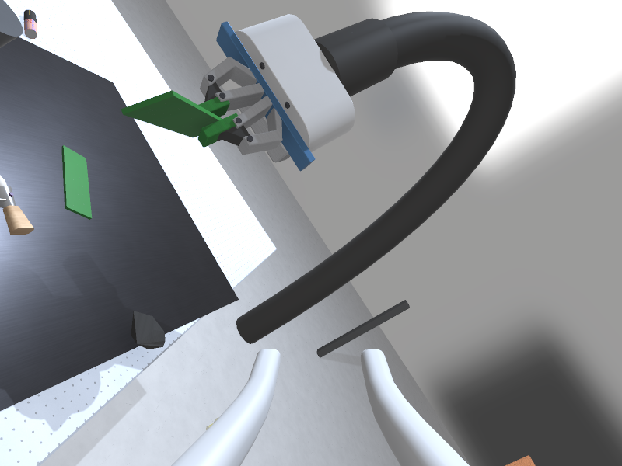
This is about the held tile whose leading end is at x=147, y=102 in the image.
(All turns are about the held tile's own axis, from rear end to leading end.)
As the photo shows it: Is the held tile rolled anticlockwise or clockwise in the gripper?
clockwise
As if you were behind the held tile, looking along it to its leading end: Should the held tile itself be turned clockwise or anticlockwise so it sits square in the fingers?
clockwise
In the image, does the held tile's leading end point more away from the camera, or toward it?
toward
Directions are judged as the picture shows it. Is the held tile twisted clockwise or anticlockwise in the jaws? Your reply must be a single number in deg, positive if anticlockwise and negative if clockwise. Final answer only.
-15
